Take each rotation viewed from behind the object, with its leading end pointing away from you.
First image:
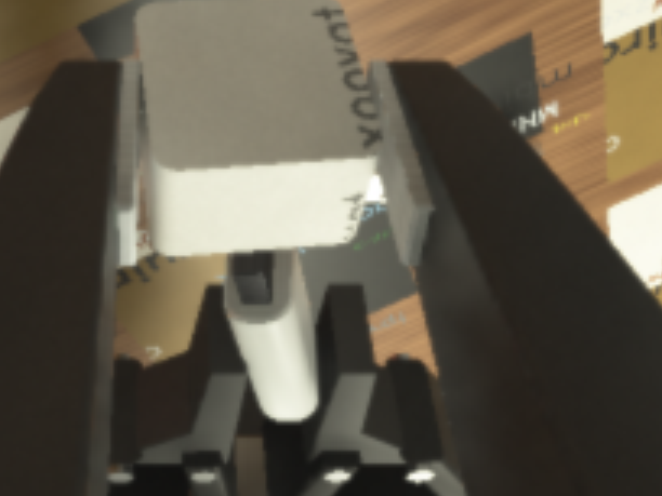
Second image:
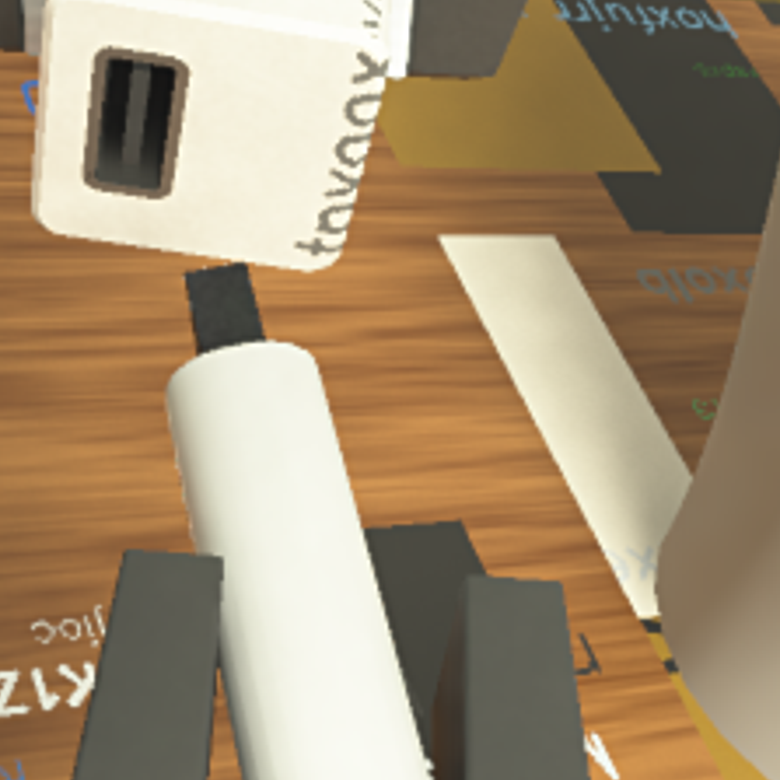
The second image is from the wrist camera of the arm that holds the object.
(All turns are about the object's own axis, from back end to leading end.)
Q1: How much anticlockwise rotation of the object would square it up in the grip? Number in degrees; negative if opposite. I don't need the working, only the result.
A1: -7
